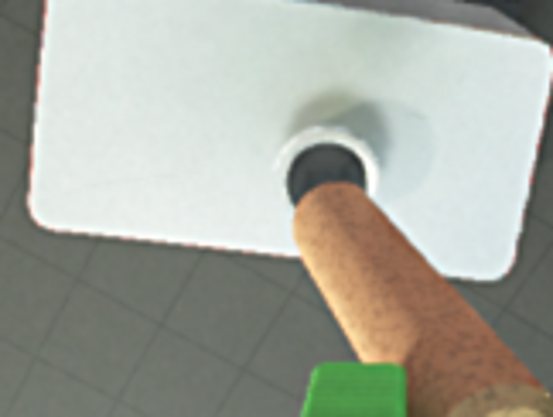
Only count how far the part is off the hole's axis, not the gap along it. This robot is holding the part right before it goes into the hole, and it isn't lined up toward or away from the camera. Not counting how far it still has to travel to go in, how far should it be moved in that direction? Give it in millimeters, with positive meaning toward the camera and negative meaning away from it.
+2 mm
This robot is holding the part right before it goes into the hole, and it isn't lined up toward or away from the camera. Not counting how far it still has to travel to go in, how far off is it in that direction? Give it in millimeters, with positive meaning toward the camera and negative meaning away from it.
-2 mm
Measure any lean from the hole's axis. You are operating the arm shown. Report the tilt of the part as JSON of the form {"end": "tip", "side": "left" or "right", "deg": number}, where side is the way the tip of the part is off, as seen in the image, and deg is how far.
{"end": "tip", "side": "left", "deg": 9}
